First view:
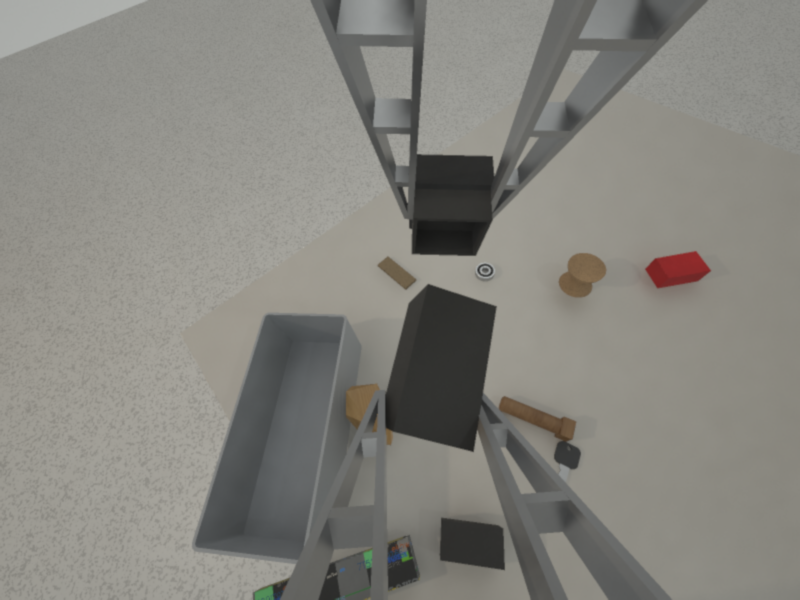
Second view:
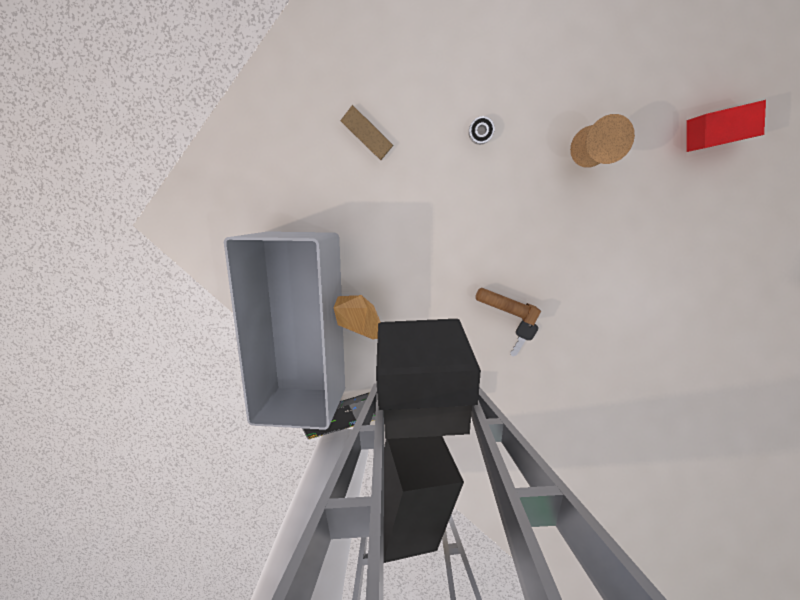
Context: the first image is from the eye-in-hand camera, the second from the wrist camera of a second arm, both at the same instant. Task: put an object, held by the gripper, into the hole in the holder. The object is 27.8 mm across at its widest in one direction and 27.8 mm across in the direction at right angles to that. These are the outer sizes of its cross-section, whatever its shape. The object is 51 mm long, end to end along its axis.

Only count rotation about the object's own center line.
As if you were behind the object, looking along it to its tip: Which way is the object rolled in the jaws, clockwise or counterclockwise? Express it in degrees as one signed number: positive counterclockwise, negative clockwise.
-14
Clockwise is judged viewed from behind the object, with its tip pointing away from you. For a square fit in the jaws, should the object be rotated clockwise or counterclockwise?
Counterclockwise
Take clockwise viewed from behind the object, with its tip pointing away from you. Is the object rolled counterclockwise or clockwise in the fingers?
Clockwise
